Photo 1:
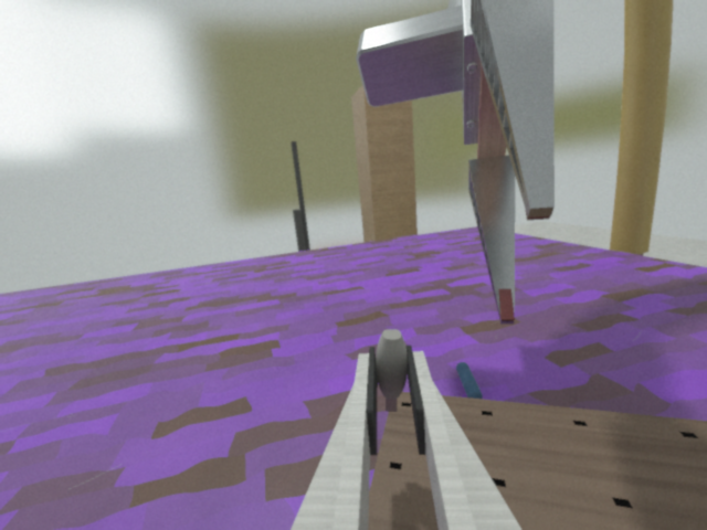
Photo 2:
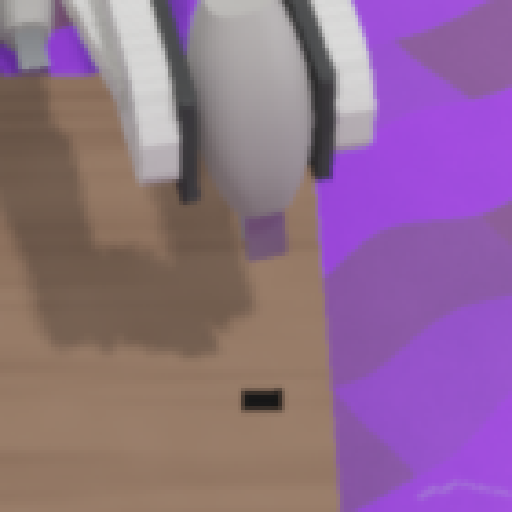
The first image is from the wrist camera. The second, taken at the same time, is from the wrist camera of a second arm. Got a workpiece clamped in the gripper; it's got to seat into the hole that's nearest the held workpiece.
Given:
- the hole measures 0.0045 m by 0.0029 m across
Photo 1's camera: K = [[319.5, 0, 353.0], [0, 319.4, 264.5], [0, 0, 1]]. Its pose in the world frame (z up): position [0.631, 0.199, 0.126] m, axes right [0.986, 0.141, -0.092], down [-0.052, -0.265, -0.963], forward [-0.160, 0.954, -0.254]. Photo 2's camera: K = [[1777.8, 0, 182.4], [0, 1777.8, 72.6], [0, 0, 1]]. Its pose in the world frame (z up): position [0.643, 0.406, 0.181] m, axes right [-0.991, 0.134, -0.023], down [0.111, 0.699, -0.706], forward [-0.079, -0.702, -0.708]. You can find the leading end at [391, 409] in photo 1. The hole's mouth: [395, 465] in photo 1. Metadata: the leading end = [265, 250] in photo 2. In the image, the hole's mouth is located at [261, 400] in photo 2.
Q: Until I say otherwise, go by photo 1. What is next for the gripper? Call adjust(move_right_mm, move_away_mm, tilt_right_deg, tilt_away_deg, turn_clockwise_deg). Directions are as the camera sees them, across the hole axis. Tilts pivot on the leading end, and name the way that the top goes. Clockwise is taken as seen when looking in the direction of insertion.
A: adjust(0.1, 0.0, -4, 6, 11)
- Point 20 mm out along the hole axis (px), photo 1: [392, 421]
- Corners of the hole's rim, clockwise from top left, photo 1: [390, 461], [402, 463], [401, 470], [389, 468]
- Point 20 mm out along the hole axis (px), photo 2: [263, 284]
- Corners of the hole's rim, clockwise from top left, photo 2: [240, 389], [282, 388], [283, 411], [241, 411]
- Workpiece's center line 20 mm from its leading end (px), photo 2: [248, 96]
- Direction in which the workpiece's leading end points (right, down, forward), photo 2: [0.11, 0.76, 0.64]
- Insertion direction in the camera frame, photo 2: [0.02, 0.71, 0.71]
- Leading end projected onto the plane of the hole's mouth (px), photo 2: [263, 400]
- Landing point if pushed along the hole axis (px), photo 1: [395, 465]
